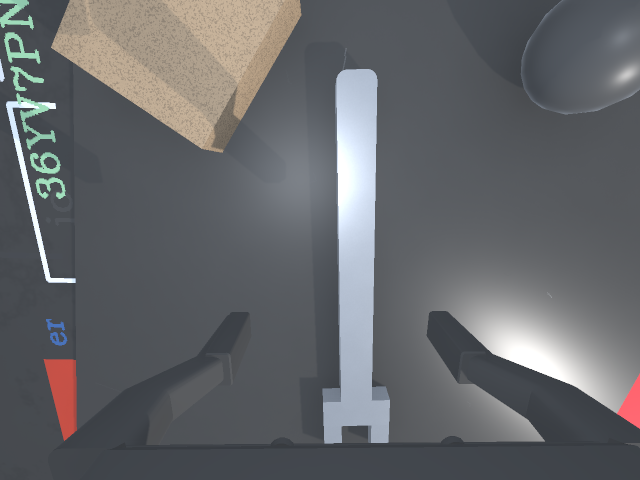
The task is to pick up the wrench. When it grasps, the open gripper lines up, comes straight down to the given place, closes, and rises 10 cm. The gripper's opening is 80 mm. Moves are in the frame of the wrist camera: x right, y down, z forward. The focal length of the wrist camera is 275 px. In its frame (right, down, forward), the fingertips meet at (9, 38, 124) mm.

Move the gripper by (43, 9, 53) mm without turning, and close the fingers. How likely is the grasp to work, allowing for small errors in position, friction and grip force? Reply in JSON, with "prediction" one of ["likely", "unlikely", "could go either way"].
{"prediction": "could go either way"}

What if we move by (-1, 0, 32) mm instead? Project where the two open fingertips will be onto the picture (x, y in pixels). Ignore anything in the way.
(262, 307) and (403, 307)

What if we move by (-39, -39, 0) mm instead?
(164, 237) and (341, 237)

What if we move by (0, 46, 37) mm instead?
(266, 384) and (402, 383)

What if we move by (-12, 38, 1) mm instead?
(225, 407) and (400, 405)

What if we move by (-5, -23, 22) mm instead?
(252, 269) and (402, 269)

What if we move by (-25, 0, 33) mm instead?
(220, 307) and (360, 306)

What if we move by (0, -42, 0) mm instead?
(250, 231) and (427, 231)
